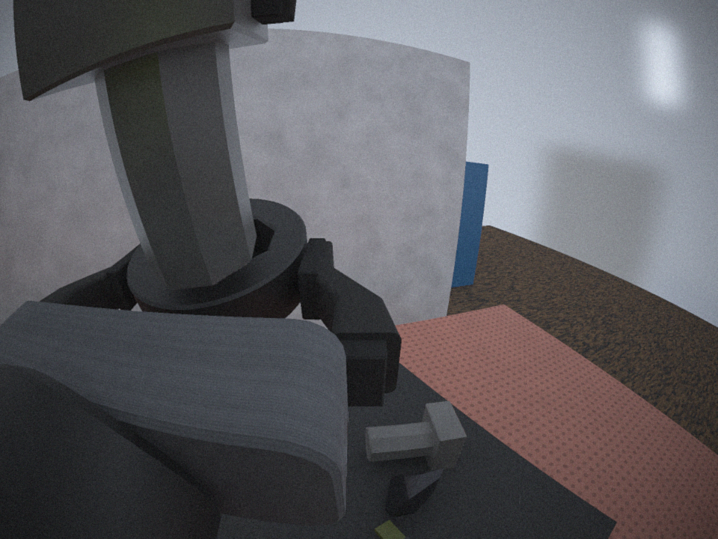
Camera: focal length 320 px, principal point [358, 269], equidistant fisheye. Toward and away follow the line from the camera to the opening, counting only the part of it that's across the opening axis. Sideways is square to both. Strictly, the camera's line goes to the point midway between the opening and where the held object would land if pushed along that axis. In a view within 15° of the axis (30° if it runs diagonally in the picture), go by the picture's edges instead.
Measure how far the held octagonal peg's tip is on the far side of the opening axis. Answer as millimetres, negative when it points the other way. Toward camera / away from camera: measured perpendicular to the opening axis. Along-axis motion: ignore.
-16.2
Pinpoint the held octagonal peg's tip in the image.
[204, 256]
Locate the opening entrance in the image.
[227, 239]
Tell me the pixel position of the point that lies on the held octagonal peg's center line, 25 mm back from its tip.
[183, 182]
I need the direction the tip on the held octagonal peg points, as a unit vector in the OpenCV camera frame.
[0.01, 0.80, 0.60]
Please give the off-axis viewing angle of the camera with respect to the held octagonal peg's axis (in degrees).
60
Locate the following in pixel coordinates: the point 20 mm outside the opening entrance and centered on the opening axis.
[216, 190]
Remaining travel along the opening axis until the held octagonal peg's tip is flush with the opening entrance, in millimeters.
5.8 mm
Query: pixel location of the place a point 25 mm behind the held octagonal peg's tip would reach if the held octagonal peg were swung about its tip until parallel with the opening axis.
[183, 182]
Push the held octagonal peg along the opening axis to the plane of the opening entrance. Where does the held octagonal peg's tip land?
[209, 271]
